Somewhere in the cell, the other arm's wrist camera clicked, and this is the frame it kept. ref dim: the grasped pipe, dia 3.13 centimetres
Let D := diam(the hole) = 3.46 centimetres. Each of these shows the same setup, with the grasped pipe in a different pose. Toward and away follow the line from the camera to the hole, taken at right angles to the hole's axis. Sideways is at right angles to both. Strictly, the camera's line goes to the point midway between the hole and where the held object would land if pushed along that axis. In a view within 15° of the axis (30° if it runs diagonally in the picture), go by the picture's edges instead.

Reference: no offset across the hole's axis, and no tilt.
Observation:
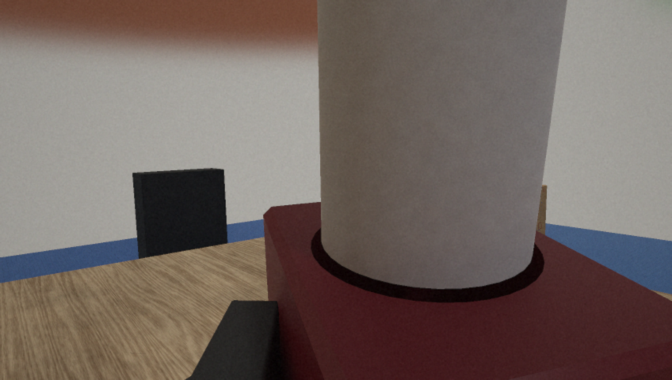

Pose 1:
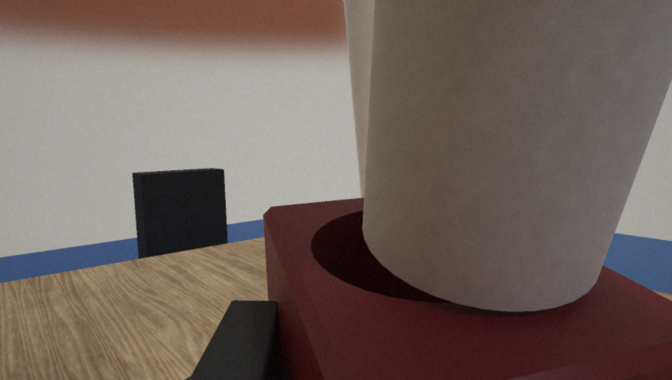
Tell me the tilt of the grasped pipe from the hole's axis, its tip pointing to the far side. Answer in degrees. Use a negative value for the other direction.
+10
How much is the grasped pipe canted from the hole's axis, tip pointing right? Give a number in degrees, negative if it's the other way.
-4
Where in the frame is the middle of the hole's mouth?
[422, 242]

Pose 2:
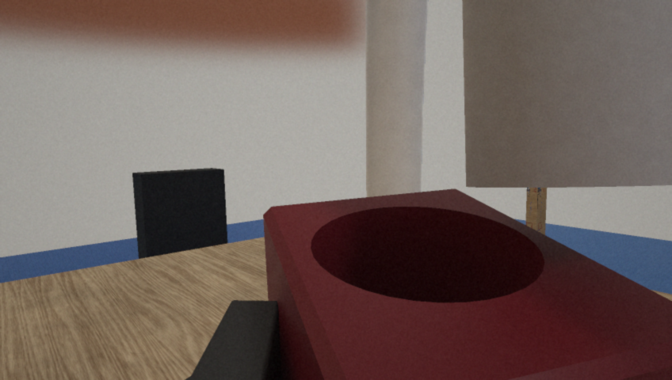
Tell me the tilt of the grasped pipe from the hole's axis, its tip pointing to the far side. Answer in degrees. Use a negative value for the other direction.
-14
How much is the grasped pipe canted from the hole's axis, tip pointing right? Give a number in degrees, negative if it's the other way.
+7
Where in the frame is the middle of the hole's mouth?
[422, 242]

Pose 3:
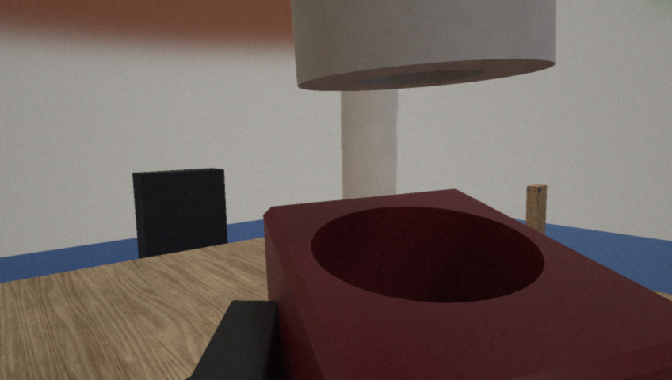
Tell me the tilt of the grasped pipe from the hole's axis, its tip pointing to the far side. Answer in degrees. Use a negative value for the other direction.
-8
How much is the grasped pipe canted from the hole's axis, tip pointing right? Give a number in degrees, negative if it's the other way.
+5
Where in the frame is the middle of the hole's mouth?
[422, 242]

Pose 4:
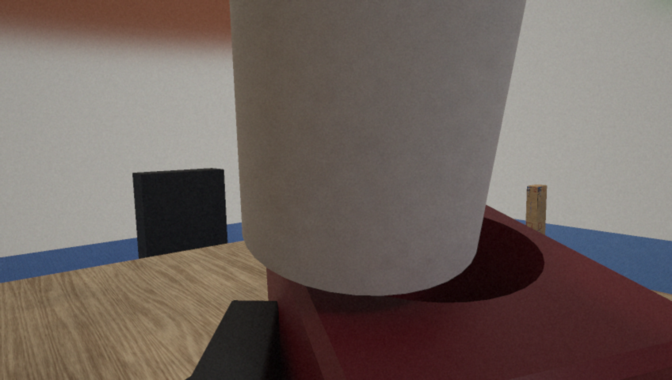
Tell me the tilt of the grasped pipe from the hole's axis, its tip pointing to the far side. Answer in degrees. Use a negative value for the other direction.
+7
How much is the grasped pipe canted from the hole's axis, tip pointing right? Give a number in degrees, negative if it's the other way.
-4
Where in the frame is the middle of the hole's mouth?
[422, 242]

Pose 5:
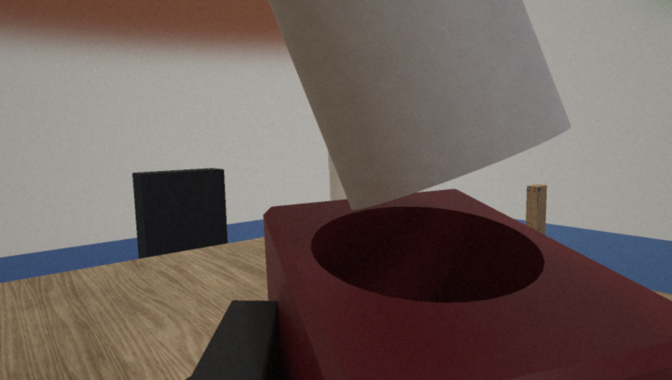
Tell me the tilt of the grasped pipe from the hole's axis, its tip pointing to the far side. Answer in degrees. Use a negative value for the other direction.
-10
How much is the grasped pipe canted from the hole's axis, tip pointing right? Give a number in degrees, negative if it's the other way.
+24
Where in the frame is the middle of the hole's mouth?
[422, 242]

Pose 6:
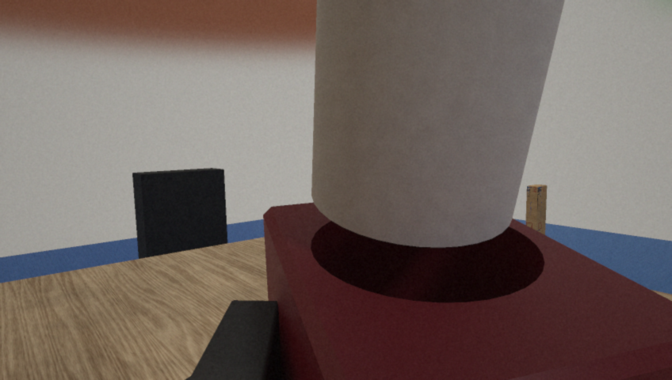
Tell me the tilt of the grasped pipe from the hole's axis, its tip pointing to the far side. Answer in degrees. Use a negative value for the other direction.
+6
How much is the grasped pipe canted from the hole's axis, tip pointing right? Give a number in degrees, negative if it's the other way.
-4
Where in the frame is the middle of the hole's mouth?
[422, 242]

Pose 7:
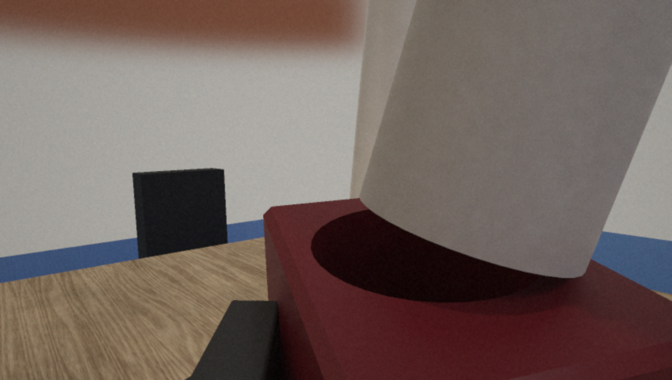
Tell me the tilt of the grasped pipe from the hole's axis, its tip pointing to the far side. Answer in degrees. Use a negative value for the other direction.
-9
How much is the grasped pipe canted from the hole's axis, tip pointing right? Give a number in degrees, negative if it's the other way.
-14
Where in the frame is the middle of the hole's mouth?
[422, 242]
